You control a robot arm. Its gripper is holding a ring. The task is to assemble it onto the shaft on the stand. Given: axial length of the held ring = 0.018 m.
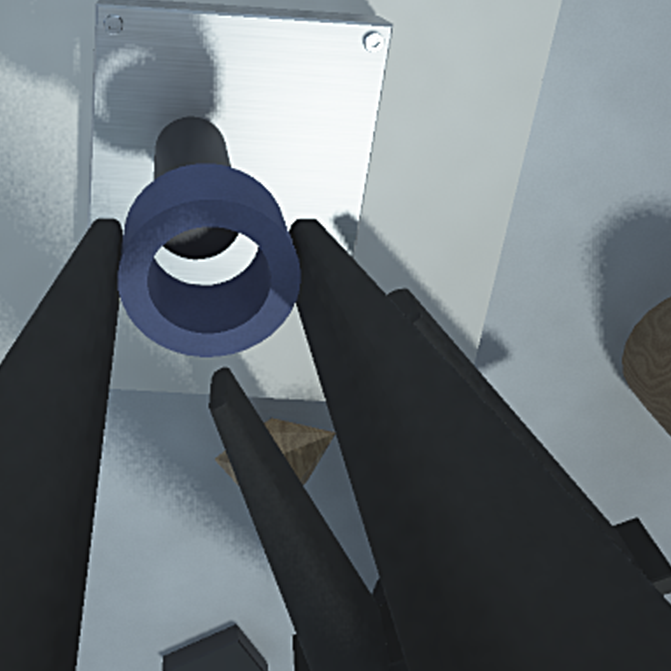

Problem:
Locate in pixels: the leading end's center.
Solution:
[204, 237]
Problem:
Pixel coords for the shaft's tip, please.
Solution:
[196, 219]
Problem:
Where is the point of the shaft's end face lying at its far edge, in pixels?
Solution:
[200, 259]
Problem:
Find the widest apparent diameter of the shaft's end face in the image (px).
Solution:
91
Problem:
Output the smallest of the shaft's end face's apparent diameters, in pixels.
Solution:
82
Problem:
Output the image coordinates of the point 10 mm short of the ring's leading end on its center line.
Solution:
[207, 261]
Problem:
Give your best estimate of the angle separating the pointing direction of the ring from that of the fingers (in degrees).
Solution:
1
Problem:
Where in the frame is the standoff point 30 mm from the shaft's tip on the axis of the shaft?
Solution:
[203, 291]
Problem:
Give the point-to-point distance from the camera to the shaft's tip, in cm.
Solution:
16.1 cm
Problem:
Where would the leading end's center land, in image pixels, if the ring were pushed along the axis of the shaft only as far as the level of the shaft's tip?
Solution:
[203, 225]
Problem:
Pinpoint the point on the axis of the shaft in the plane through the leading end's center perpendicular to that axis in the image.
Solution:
[197, 231]
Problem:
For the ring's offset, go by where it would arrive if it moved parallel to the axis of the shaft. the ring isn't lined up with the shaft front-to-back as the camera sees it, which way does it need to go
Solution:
forward, toward the camera
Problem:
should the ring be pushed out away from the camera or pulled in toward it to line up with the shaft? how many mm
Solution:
pulled in toward the camera, 1.8 mm
